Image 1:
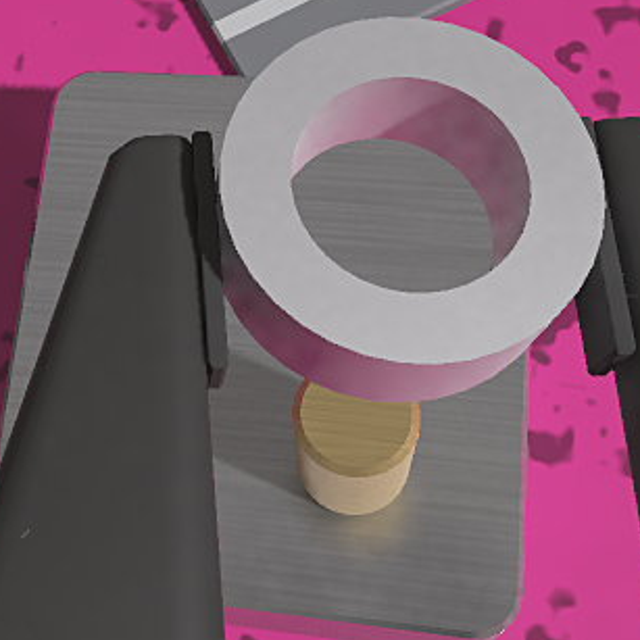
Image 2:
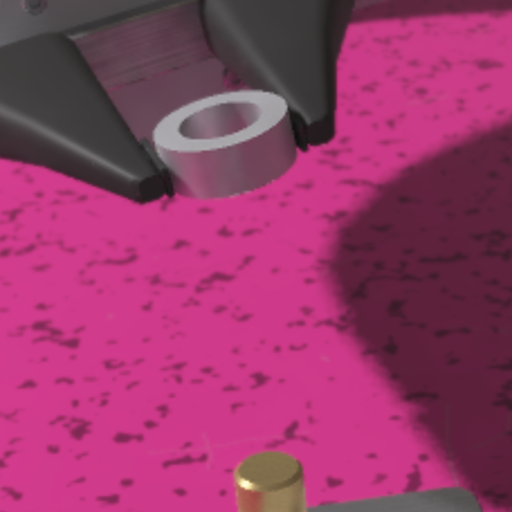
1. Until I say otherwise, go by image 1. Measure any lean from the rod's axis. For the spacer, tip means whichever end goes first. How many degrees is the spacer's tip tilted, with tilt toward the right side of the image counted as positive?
-8°
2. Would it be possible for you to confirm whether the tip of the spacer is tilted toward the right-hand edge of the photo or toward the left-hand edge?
It is tilted toward the left-hand edge.
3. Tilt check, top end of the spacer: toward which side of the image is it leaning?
Right
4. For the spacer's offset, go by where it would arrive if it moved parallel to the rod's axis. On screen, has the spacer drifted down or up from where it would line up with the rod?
Down
